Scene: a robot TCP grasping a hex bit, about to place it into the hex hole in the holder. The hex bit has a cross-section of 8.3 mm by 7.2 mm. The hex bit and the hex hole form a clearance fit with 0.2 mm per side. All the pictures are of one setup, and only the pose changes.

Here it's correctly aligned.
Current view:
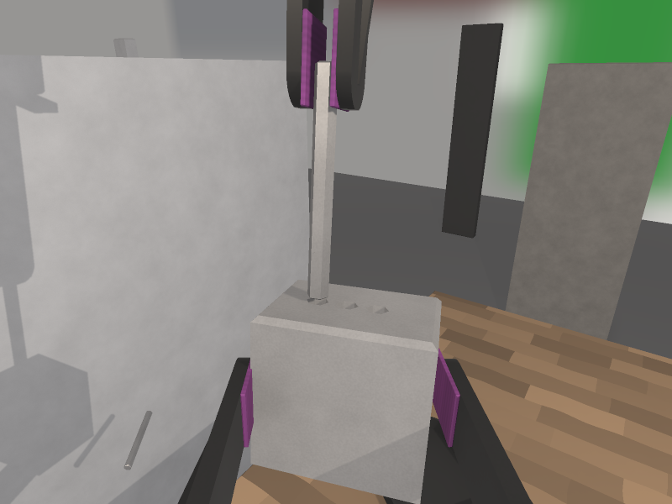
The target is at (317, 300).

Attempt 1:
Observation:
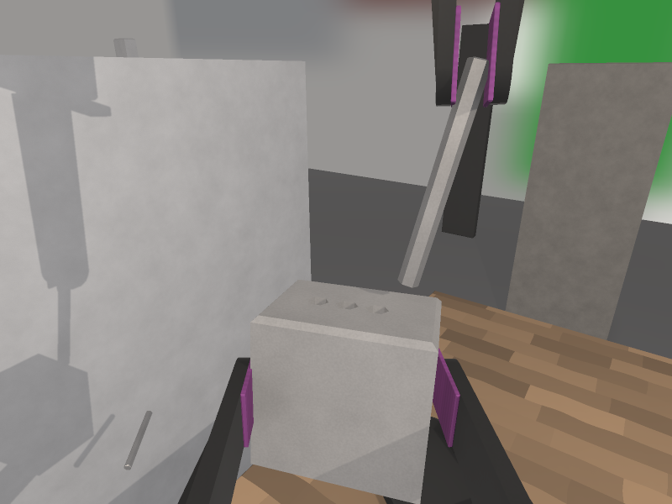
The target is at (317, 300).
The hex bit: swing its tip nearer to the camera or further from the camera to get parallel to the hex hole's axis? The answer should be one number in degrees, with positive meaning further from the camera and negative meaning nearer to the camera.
-2.6
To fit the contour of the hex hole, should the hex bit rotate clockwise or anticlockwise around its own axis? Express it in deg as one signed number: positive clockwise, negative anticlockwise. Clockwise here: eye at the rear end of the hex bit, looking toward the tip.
0.0
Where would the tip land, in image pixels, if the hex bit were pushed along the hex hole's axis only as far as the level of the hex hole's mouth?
(405, 300)

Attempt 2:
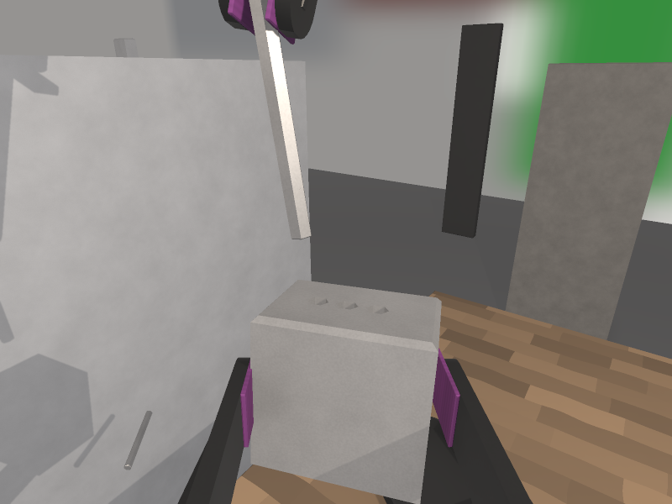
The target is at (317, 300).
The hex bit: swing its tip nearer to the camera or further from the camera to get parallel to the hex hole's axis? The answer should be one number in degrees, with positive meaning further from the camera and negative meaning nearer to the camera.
-3.4
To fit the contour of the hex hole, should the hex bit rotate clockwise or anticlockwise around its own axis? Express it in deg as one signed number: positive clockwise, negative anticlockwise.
-11.8
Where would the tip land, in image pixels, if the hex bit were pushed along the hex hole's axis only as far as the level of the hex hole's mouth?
(299, 301)

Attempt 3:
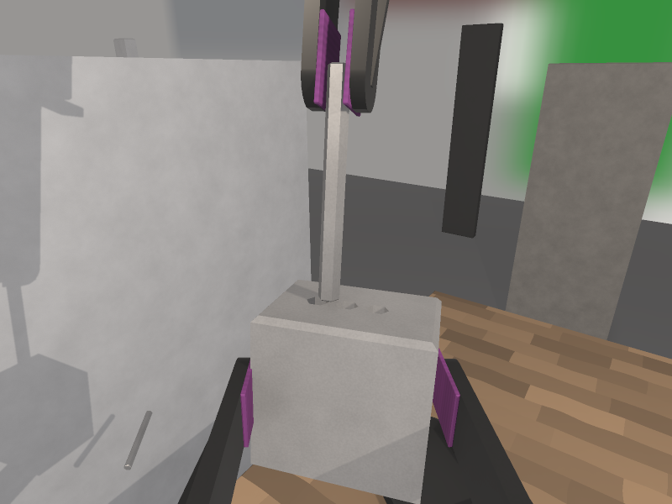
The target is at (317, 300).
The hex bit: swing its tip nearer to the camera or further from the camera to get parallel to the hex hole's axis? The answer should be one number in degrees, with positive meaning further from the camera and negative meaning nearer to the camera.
0.0
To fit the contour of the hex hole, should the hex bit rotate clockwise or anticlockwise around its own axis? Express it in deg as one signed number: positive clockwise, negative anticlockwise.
0.0
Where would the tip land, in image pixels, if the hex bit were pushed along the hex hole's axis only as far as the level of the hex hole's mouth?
(328, 302)

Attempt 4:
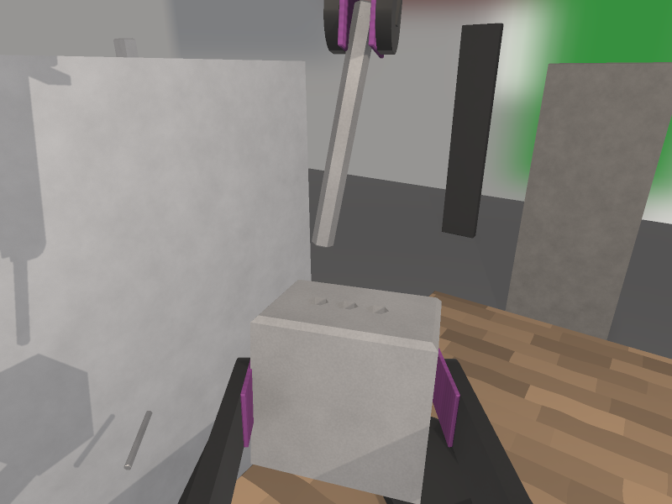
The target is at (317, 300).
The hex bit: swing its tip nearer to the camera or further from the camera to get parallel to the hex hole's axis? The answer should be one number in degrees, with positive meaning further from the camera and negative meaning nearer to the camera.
-1.8
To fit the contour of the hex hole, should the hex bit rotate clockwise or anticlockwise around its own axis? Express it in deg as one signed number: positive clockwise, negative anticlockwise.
11.1
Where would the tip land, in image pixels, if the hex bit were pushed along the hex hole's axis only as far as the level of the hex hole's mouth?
(320, 297)

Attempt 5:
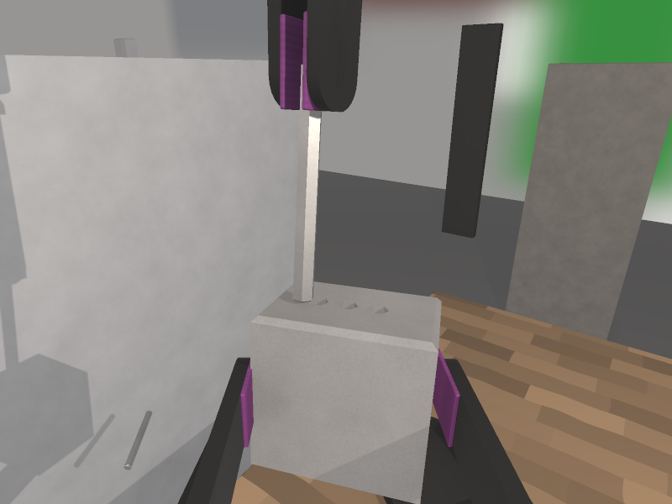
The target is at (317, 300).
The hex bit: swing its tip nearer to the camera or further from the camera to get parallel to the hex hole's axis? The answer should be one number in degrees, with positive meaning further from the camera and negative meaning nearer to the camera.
2.9
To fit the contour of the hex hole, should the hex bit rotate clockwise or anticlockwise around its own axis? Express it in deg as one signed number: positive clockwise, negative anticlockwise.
-17.9
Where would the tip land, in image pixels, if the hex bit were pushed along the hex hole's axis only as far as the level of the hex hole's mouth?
(302, 302)
